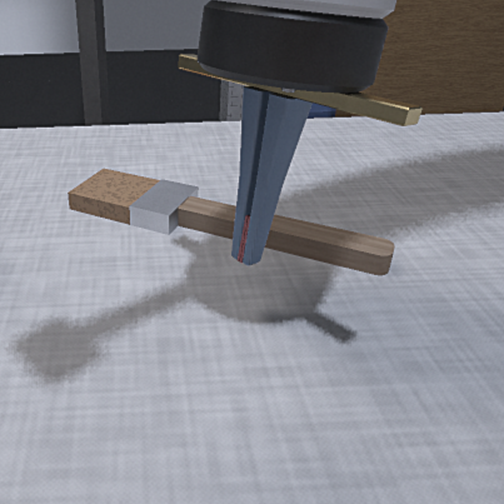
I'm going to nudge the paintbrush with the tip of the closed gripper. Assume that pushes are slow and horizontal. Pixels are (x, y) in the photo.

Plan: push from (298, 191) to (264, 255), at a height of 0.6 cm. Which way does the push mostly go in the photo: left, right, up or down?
down

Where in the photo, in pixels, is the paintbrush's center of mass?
(192, 212)

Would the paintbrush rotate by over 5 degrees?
Yes.
